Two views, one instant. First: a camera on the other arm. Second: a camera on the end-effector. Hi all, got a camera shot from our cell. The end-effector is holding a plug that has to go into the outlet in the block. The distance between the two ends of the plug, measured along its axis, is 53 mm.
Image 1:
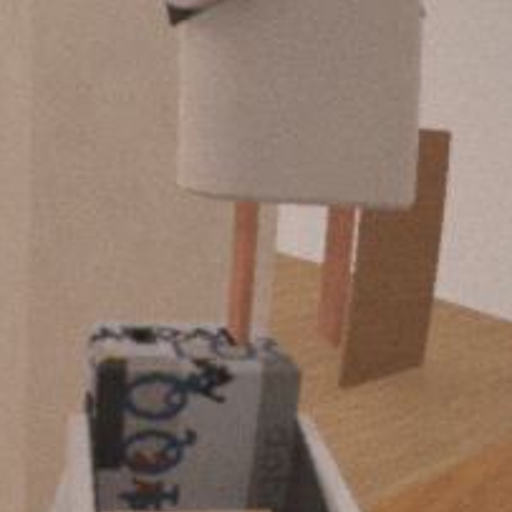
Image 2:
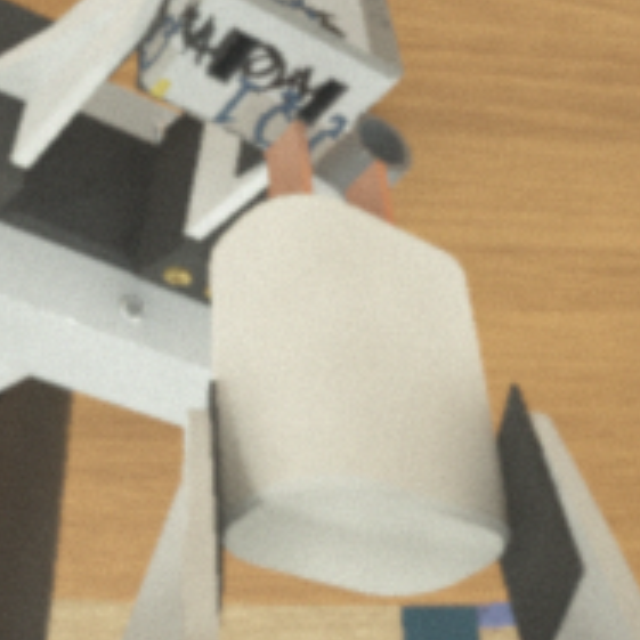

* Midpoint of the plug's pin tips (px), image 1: (283, 340)
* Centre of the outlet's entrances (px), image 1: (189, 335)
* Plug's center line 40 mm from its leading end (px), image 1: (302, 26)
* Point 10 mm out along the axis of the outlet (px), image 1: (194, 263)
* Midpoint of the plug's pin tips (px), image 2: (325, 156)
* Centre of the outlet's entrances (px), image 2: (278, 80)
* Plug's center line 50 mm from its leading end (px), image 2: (365, 516)
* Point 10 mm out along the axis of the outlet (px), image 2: (283, 137)
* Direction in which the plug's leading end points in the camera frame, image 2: [0.03, -0.78, 0.62]
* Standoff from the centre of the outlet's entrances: 1.3 mm
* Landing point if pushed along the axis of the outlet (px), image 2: (324, 149)
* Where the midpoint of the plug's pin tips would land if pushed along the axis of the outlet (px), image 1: (282, 350)
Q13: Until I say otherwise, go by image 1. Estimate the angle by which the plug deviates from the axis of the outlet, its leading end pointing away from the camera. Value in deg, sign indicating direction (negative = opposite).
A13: 0
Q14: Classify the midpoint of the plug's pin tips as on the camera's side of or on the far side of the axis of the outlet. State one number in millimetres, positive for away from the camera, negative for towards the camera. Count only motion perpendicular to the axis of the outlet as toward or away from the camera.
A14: -2.8
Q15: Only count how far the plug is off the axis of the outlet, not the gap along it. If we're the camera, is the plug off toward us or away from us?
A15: toward us
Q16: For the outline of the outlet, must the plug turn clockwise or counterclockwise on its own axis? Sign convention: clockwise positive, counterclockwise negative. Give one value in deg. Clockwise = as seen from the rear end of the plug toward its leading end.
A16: 0
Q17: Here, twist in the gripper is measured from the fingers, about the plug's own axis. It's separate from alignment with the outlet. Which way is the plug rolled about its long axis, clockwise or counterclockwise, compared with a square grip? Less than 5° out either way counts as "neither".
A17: Clockwise
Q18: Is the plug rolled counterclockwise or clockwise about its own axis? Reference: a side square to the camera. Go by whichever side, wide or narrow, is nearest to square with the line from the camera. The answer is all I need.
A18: Counterclockwise
